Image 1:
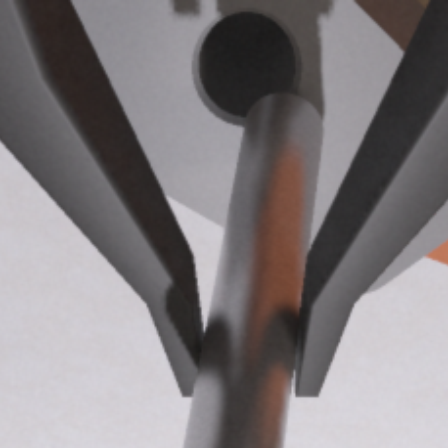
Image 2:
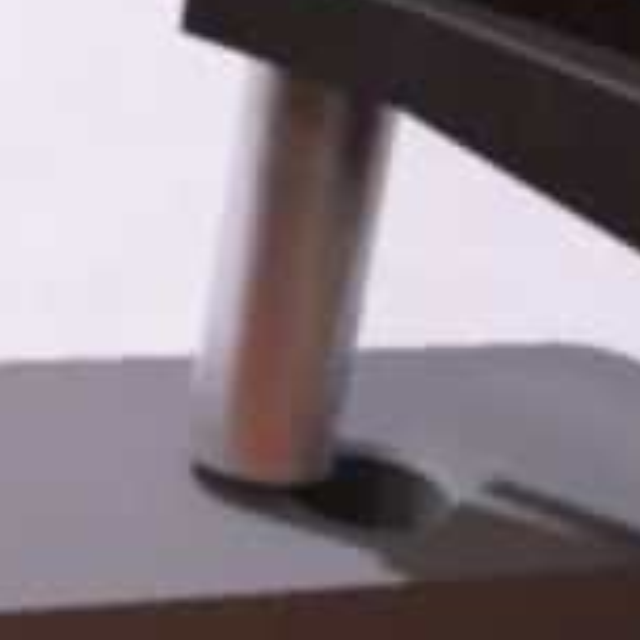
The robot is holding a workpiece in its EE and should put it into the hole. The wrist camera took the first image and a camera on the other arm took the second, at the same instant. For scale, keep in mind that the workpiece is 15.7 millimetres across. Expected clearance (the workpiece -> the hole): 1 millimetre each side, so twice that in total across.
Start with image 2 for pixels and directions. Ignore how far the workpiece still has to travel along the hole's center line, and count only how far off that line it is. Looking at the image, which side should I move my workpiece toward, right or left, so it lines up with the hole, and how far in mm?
Right, 12 mm

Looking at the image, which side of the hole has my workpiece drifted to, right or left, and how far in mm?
Left, 12 mm

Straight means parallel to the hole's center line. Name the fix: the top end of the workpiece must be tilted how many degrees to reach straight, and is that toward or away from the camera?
9 degrees toward the camera

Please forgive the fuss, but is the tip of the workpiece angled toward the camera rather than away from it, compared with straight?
Yes

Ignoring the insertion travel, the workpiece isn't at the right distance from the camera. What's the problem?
It's too close to the camera.

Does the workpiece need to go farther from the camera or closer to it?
Farther from the camera, by 2 mm.
